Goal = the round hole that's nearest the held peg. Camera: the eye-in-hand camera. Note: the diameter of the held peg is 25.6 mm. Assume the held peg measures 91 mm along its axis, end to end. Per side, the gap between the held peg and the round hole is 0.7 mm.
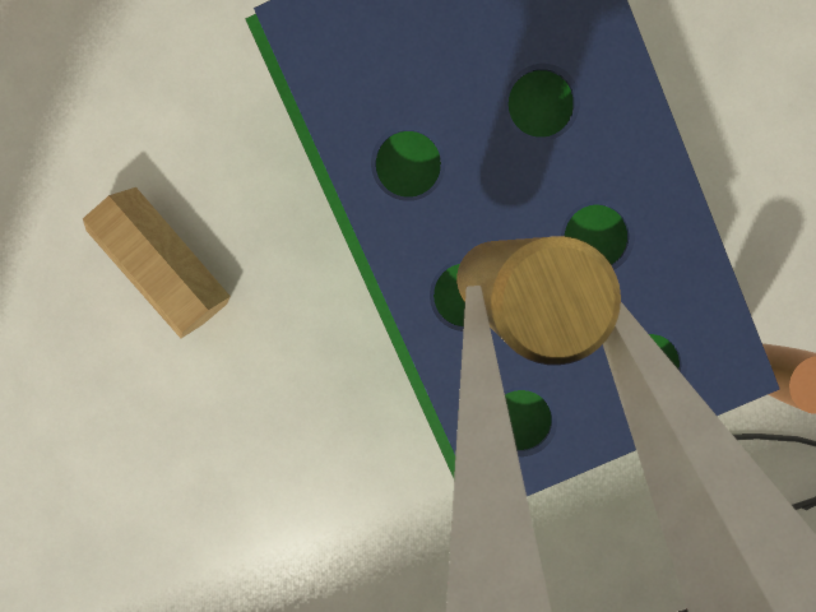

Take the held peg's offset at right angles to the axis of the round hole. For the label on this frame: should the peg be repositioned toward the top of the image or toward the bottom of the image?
Bottom
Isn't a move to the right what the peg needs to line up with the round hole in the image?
No
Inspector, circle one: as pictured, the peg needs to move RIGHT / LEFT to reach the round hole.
Left
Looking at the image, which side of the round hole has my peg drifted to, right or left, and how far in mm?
Right, 5.4 mm
